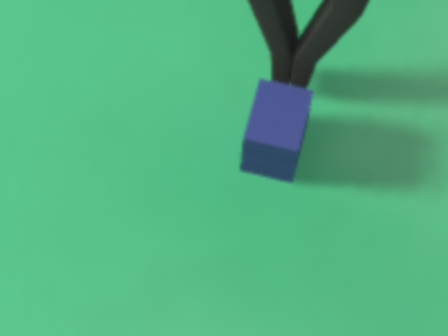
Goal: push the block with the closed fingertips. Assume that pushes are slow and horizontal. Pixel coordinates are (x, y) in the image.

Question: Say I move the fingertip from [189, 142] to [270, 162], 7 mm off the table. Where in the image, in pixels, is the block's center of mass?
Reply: [276, 131]

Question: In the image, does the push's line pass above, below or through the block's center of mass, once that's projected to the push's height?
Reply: Below it

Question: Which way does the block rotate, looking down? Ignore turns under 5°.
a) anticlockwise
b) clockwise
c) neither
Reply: a
